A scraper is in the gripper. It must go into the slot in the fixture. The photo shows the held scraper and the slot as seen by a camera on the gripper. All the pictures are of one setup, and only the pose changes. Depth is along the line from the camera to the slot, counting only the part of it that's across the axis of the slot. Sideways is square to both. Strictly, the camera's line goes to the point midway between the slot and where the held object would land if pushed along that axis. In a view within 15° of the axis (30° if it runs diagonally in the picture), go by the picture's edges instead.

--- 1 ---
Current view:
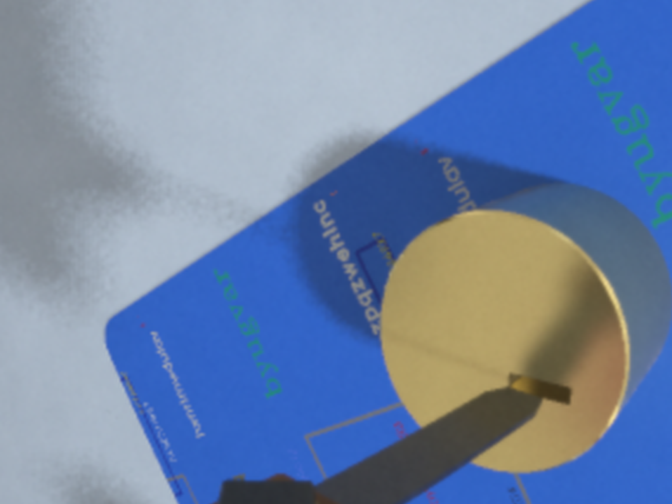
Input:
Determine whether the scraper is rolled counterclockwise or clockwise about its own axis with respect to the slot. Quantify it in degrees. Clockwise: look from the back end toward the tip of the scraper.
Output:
Clockwise, 3°

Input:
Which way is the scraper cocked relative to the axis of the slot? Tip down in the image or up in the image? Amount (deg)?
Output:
Down, 6°
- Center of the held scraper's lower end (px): [525, 394]
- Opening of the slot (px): [539, 388]
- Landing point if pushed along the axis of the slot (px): [532, 387]

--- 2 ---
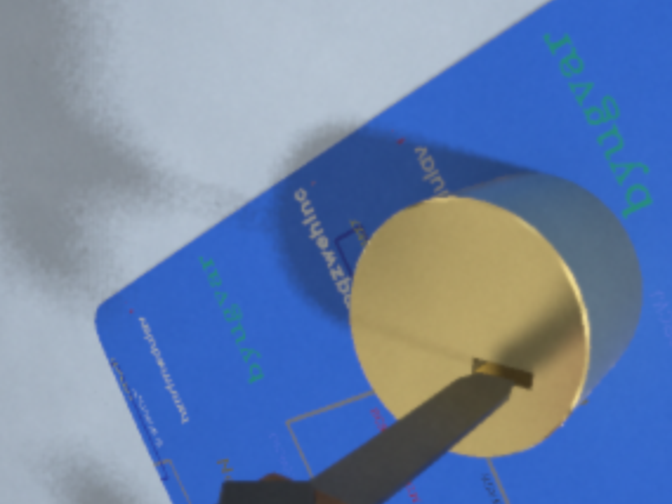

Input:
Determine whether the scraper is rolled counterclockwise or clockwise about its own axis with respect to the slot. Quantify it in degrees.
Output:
0°

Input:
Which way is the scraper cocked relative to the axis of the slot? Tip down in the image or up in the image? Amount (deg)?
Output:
0°
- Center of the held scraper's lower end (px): [496, 378]
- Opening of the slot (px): [502, 373]
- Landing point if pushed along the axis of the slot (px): [502, 373]

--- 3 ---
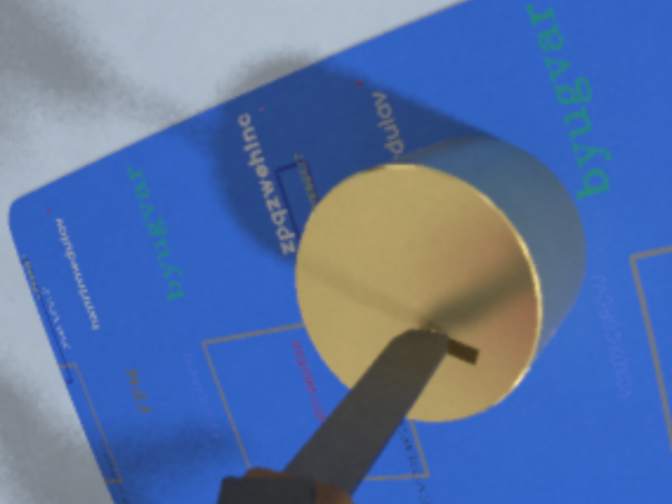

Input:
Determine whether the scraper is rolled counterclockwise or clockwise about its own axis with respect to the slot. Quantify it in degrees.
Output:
Counterclockwise, 12°

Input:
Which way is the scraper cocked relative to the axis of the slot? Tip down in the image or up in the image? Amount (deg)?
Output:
Up, 7°
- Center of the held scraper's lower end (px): [429, 332]
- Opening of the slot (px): [447, 345]
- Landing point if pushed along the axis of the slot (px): [432, 330]

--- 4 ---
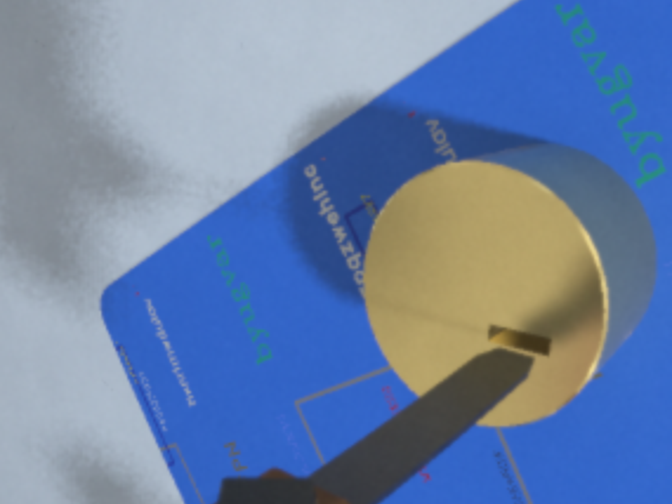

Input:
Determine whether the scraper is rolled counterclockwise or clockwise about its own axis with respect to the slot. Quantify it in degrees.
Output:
0°

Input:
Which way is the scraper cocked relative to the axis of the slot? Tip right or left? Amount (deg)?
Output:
Right, 3°
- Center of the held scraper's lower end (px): [516, 353]
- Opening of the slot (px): [519, 340]
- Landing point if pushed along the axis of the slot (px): [526, 345]
